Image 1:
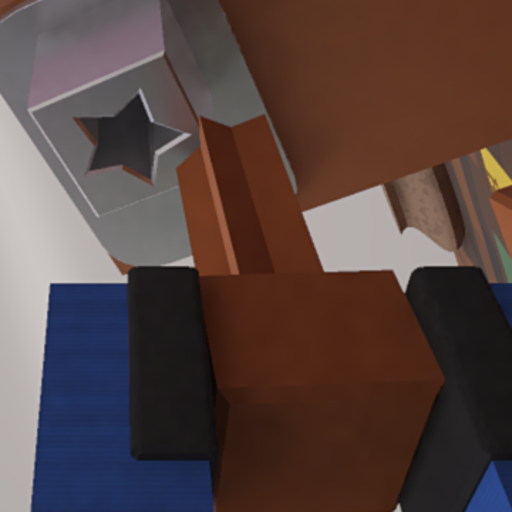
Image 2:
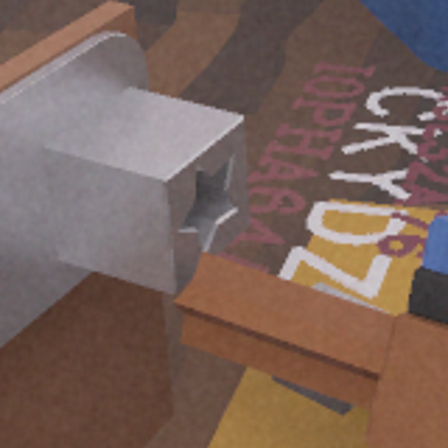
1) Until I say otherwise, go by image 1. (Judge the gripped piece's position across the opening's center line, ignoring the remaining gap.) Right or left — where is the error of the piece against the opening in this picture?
Right
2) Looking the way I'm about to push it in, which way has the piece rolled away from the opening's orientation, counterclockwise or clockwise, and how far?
Clockwise, 26°.
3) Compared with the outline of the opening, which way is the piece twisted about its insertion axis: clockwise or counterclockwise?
It's twisted clockwise.
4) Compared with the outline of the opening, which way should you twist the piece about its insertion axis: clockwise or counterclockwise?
Twist it counterclockwise.
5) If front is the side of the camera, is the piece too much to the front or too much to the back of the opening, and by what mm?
Too much to the back, 3 mm.
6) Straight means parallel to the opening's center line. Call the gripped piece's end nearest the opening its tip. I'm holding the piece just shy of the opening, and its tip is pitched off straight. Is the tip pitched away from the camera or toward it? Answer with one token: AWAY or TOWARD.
AWAY
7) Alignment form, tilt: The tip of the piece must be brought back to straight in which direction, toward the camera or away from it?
The tip must be brought back 2° toward the camera.
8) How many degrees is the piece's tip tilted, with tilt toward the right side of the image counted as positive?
-3°
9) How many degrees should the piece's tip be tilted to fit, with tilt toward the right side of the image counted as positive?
3°
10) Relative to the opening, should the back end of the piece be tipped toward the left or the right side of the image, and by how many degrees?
Toward the left side, 3 degrees
